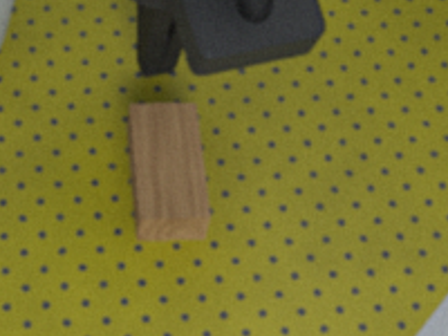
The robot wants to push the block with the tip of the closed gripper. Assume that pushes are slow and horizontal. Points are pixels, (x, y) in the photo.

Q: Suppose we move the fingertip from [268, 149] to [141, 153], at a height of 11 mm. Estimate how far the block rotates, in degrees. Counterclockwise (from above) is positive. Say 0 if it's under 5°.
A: 48
